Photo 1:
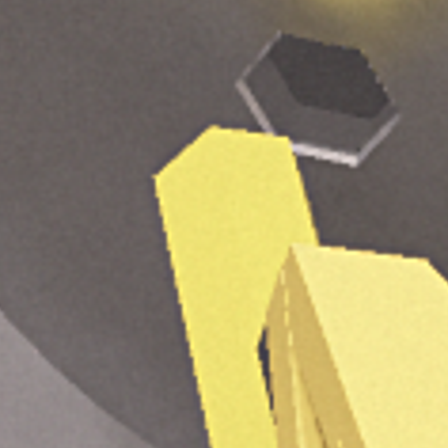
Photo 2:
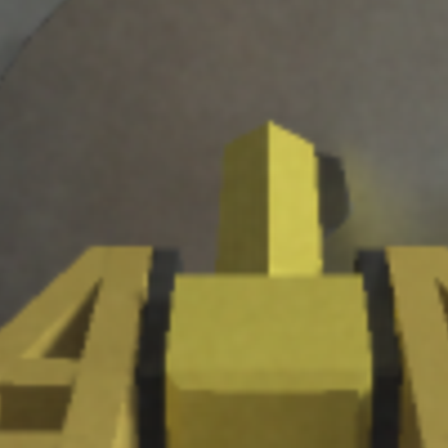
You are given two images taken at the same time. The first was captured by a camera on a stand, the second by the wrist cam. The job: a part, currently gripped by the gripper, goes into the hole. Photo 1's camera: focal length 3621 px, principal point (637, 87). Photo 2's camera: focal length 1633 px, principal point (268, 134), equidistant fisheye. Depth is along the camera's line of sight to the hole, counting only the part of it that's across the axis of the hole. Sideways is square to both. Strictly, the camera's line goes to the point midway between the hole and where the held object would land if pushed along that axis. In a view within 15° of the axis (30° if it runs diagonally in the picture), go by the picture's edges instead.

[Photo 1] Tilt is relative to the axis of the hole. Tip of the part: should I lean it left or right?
Right.
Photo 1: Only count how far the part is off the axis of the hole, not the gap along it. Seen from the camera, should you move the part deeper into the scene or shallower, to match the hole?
Shallower
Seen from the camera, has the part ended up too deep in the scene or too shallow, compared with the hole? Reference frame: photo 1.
Too deep
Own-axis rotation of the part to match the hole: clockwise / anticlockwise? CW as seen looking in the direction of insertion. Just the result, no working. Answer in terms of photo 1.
Anticlockwise
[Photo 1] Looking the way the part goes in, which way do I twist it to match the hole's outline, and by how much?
Counterclockwise, 14°
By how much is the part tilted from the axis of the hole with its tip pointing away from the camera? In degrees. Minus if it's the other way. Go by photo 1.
13
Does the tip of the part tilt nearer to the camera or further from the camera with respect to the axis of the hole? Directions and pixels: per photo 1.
Further
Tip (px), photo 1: (231, 186)
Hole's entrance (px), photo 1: (317, 99)
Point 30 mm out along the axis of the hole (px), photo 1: (164, 421)
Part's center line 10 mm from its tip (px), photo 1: (255, 285)
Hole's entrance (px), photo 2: (301, 196)
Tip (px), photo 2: (268, 168)
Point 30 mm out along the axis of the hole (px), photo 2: (239, 199)
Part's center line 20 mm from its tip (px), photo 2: (268, 265)
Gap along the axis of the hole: 8.4 mm
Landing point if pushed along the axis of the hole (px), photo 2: (284, 169)
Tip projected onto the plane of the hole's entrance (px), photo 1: (272, 103)
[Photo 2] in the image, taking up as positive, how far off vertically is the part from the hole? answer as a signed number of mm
+2.7 mm
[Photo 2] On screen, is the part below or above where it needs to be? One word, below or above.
above
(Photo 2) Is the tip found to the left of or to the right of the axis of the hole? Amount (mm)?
1.7 mm left
